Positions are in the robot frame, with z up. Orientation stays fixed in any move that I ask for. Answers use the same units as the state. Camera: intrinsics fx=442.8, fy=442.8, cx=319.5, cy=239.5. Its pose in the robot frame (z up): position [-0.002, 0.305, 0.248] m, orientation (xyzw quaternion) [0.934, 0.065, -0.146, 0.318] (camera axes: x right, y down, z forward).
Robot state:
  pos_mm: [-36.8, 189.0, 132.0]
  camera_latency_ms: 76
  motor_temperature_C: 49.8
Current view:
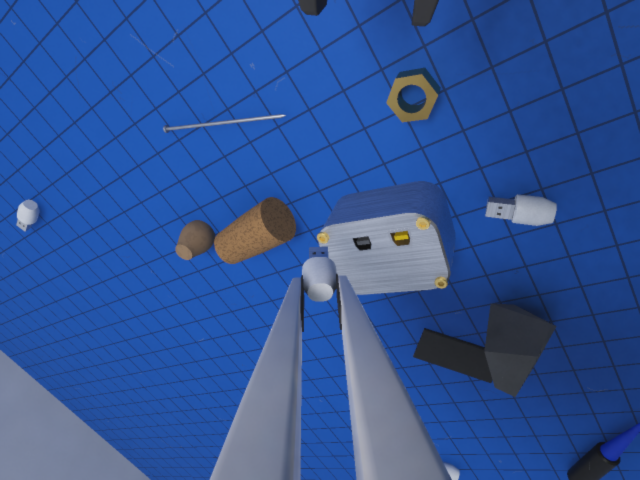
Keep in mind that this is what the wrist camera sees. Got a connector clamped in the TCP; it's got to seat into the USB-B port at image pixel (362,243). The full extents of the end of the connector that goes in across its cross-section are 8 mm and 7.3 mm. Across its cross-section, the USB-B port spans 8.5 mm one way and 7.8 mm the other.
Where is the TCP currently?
[-36.8, 189.0, 132.0]
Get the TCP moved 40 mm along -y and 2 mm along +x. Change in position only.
[2.0, -40.0, 0.0]
